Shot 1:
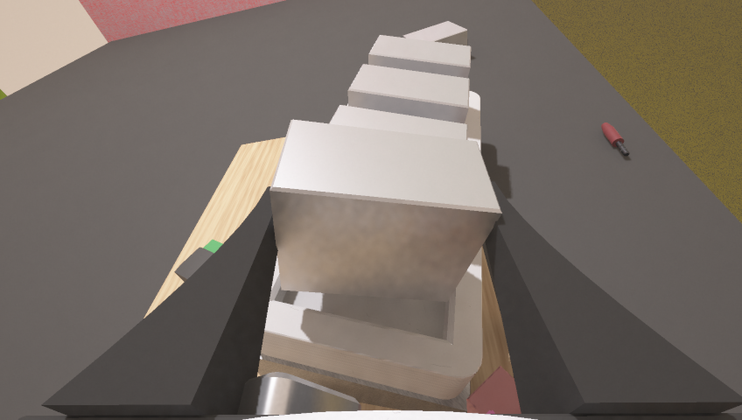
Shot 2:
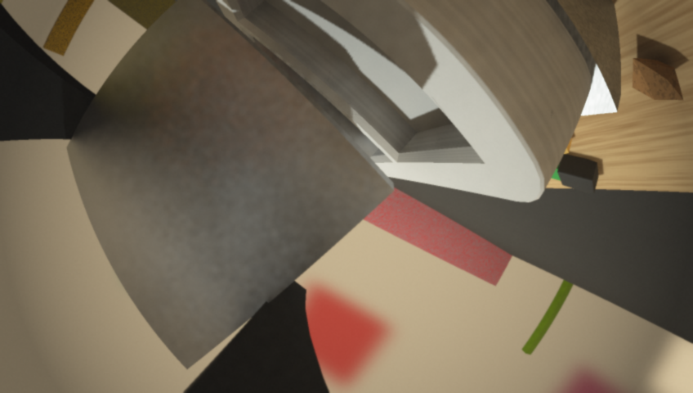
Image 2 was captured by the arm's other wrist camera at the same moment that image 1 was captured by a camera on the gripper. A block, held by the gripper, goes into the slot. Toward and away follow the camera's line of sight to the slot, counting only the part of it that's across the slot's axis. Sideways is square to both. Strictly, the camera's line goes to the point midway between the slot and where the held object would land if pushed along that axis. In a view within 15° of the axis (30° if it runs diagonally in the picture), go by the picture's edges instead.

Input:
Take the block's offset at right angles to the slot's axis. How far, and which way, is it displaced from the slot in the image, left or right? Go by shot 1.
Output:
1.3 mm left
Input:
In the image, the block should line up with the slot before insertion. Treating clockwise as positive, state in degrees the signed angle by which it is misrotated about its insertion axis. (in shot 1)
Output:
-12°
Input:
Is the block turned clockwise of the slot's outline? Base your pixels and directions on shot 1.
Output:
No.
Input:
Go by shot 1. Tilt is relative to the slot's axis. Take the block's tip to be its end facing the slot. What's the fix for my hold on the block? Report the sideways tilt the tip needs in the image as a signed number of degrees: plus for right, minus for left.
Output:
5°
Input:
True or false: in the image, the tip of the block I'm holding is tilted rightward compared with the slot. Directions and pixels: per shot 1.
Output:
False
